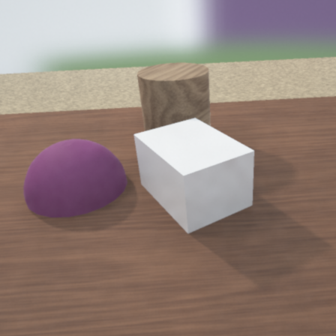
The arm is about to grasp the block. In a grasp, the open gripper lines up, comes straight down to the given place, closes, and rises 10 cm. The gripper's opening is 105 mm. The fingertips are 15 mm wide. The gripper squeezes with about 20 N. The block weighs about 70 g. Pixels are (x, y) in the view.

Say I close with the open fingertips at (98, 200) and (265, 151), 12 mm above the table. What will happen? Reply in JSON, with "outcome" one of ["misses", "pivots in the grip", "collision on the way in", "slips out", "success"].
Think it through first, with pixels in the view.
Way in: clear.
The fingers overlap it by 21 mm from their tips.
Width at the pads: 41 mm
Once gripped, the pads press on it about 5° from head-on.
Weight: about 70 g
Center of mass: (192, 169), 3 mm horizontally from the middle of where it's gripped
The pads can hold that.
Answer: {"outcome": "success"}
